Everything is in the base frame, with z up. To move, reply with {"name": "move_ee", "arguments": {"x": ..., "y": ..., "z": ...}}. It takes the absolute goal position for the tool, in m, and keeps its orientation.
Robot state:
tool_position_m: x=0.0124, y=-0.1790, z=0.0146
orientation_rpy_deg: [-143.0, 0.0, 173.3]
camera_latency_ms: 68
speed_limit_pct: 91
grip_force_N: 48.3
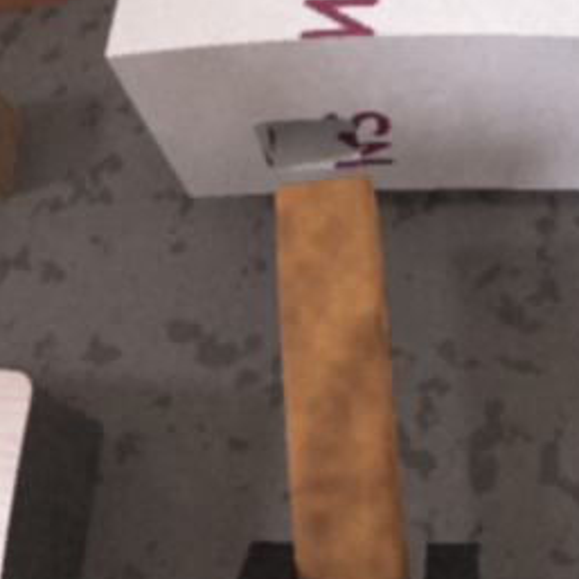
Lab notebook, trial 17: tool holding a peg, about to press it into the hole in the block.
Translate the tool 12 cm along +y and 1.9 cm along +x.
{"name": "move_ee", "arguments": {"x": 0.0314, "y": -0.0590, "z": 0.0146}}
